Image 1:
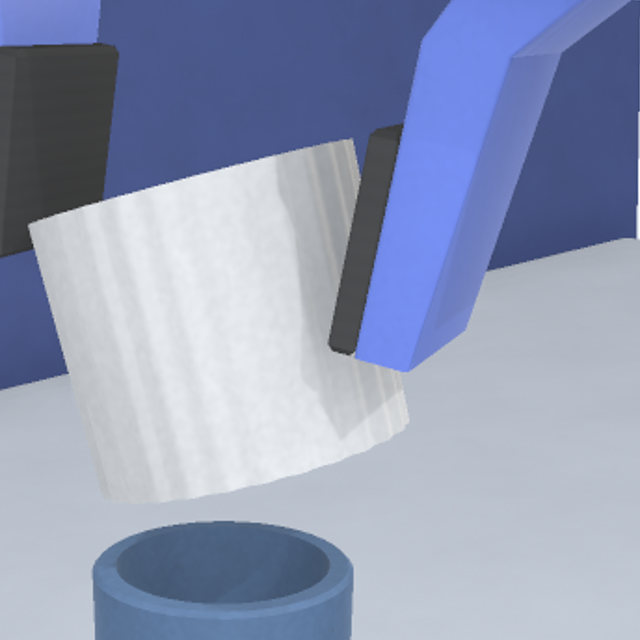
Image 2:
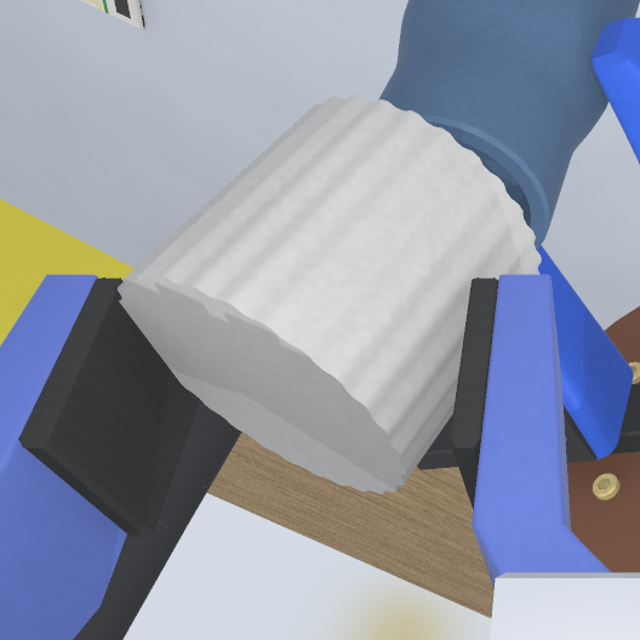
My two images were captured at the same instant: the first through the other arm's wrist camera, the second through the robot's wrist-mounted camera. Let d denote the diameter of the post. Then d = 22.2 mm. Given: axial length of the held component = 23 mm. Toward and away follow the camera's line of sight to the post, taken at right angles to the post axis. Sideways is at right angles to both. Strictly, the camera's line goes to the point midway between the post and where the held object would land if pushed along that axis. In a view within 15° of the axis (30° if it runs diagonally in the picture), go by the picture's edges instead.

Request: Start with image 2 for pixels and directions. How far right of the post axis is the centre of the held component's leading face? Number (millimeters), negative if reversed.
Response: -2.0
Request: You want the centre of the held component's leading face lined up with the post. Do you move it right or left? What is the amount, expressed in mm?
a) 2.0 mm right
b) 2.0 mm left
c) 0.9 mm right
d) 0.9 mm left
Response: a
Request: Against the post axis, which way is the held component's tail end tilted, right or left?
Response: left
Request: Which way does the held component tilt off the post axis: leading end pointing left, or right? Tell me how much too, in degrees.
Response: right, 14°
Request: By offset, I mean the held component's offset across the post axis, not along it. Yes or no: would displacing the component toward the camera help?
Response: No
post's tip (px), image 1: (222, 562)
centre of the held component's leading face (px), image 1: (253, 455)
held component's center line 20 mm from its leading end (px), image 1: (197, 218)
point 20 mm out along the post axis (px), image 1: (222, 325)
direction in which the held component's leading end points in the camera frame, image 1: [0.24, 0.93, 0.29]
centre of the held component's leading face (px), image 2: (419, 217)
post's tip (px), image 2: (448, 201)
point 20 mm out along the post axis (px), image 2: (385, 349)
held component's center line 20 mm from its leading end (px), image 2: (286, 370)
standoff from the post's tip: 8.0 mm
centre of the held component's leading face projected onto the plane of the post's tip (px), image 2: (443, 162)
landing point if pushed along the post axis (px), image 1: (252, 542)
